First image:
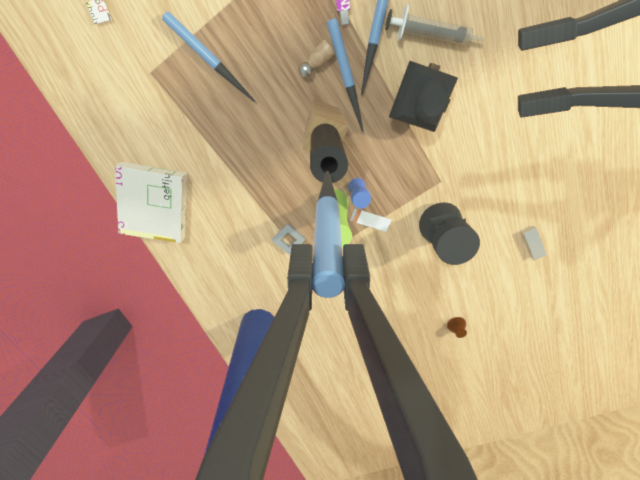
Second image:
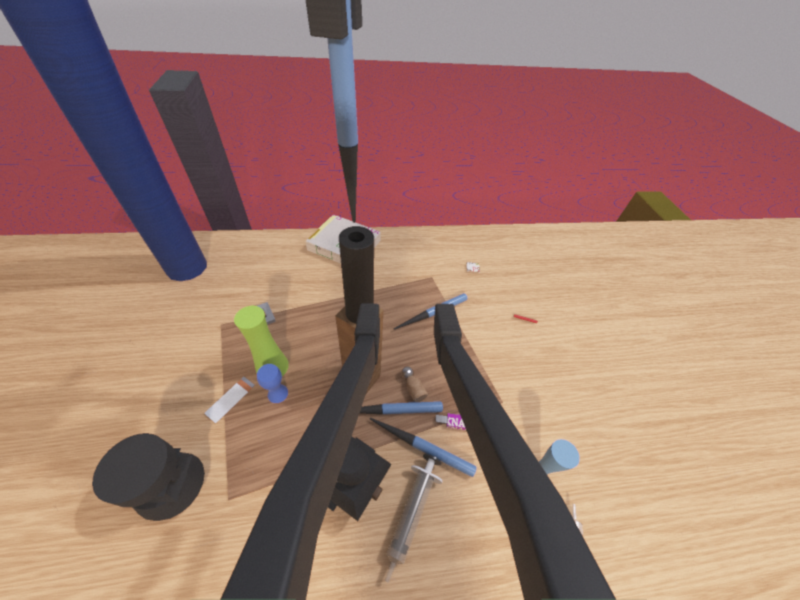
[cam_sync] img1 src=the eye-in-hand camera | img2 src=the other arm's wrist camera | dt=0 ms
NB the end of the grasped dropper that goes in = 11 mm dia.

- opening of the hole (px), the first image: (329, 165)
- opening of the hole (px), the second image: (356, 236)
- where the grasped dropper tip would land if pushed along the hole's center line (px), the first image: (326, 167)

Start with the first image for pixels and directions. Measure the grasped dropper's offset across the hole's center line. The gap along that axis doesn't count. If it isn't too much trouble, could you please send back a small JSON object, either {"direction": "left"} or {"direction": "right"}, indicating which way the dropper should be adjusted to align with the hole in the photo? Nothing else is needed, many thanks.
{"direction": "right"}

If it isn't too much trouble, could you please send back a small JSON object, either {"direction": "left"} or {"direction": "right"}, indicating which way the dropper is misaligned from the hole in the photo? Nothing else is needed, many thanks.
{"direction": "left"}
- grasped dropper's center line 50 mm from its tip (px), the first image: (327, 204)
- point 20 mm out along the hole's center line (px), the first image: (330, 173)
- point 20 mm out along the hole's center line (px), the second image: (355, 212)
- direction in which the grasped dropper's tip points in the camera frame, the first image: [0.02, -0.48, 0.88]

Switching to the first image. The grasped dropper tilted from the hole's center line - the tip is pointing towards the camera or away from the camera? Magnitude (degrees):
towards, 2.0°
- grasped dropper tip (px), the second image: (354, 221)
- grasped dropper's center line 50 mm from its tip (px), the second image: (348, 146)

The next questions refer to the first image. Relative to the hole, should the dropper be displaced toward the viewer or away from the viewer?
Toward the viewer

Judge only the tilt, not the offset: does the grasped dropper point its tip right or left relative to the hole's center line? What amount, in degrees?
right, 2.1°

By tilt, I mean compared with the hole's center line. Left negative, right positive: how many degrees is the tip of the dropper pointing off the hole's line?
2.1°
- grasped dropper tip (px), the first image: (327, 172)
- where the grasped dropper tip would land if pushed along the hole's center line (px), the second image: (354, 234)
